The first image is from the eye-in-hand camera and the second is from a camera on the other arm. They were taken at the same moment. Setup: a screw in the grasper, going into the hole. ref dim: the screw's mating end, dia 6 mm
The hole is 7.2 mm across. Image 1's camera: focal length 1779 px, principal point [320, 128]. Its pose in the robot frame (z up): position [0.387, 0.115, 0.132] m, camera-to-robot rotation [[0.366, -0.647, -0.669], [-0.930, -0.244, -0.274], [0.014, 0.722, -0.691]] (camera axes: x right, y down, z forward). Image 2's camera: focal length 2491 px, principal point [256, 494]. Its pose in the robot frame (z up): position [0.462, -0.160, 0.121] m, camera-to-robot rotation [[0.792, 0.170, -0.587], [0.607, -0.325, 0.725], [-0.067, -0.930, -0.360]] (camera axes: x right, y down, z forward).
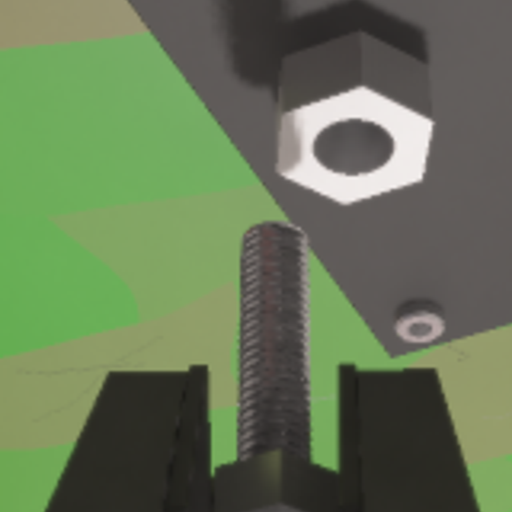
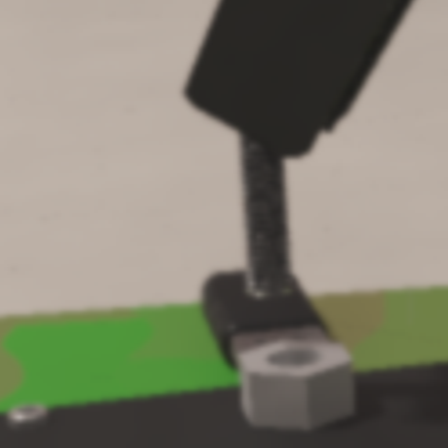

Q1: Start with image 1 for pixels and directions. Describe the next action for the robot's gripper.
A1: Move the screw 7 mm to the right and 5 mm toward the viewer. Then guide it straight in.
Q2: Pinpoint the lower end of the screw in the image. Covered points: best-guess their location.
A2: [275, 240]
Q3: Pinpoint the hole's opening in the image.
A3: [353, 147]
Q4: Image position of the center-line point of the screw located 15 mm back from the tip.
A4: [274, 385]
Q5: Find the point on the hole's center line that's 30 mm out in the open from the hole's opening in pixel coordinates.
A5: [364, 441]
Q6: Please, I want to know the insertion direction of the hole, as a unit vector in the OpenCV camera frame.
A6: [-0.01, -0.72, 0.69]
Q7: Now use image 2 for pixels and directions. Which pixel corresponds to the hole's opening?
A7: [295, 357]
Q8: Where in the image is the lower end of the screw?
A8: [270, 289]
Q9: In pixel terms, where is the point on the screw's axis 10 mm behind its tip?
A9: [265, 211]
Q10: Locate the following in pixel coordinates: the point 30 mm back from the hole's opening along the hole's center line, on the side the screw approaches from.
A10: [279, 116]
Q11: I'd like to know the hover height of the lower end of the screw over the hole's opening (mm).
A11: 7
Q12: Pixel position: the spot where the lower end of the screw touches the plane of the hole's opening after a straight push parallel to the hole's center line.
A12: [273, 339]
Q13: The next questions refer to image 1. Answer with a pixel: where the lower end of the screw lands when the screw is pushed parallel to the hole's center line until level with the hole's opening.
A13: [275, 184]
